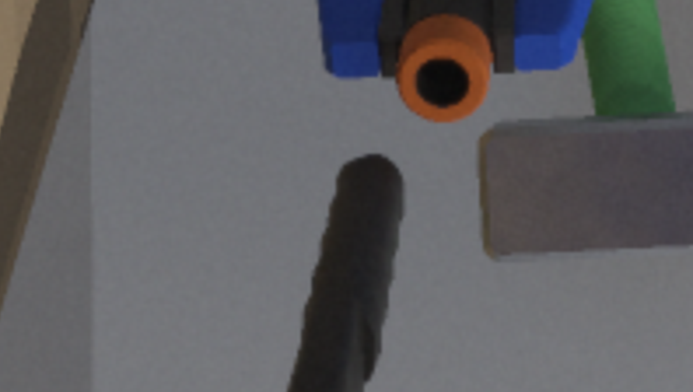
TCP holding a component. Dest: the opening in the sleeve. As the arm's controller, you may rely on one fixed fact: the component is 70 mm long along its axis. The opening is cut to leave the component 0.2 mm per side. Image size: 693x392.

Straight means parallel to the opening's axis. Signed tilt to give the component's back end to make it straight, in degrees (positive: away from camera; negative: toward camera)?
+6°
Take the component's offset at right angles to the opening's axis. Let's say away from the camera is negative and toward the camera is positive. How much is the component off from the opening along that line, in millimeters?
-7 mm
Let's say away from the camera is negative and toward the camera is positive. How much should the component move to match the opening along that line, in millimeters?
+7 mm
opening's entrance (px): (442, 82)
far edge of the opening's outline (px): (437, 106)
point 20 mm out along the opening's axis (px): (427, 183)
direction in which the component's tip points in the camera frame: [0.02, -0.34, 0.94]
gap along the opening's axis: 7 mm
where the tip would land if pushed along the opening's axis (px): (380, 143)
